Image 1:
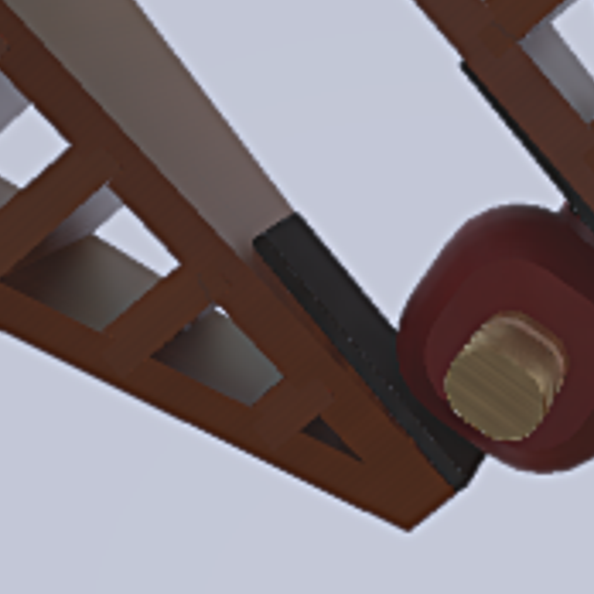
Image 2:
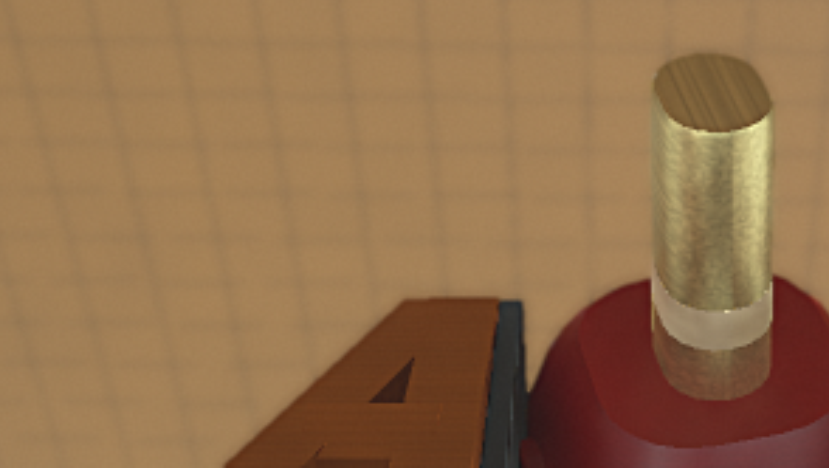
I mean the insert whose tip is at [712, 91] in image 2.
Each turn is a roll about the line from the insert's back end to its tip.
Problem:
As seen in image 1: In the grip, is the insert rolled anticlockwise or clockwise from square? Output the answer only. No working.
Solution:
anticlockwise

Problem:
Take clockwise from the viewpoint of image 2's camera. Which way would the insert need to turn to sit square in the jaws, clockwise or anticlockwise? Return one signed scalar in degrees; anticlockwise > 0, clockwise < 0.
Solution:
-15

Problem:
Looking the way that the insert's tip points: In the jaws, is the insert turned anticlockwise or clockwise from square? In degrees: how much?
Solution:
15° clockwise

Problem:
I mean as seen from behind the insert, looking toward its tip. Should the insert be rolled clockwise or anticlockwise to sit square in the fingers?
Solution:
anticlockwise

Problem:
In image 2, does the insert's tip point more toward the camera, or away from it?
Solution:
toward
